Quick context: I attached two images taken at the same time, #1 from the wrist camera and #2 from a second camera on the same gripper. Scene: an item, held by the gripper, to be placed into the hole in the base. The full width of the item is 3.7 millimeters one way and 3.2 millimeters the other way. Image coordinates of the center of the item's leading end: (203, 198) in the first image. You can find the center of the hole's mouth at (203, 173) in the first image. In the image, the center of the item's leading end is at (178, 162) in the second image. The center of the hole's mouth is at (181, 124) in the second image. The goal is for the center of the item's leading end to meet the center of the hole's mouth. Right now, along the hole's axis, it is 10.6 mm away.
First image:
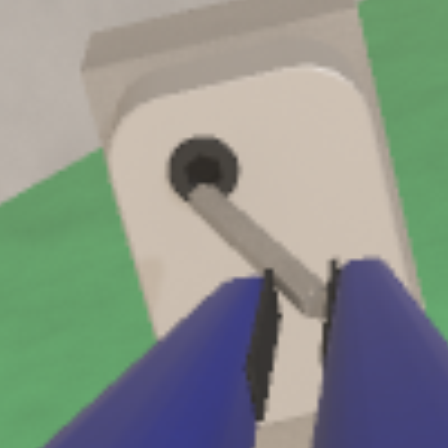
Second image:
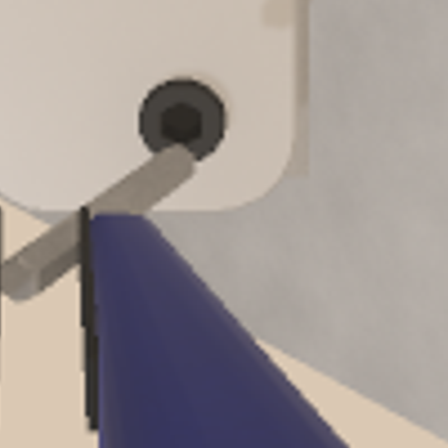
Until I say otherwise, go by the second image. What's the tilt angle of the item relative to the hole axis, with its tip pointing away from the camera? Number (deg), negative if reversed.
3
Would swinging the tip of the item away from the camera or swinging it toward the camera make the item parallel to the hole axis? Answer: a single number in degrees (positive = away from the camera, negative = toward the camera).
-3
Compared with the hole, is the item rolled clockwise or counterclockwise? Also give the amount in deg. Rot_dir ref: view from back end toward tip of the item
Hard to tell from this view: somewhere between 25 degrees clockwise and 4 degrees counterclockwise. I'd look again from closer, or from another side.
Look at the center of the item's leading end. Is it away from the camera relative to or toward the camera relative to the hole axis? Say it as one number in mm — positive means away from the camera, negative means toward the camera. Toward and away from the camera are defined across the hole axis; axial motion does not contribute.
0.2
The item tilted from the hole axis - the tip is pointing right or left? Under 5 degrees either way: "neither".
Right
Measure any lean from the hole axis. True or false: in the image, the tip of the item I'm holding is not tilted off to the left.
True
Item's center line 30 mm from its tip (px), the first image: (298, 284)
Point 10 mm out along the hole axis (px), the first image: (203, 198)
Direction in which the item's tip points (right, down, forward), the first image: [-0.41, -0.33, 0.85]
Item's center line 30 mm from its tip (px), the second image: (47, 258)
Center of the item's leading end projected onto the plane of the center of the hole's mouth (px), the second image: (181, 126)
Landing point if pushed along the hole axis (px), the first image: (202, 171)
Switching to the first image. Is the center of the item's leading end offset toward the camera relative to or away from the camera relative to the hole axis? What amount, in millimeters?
Toward, 0.2 mm
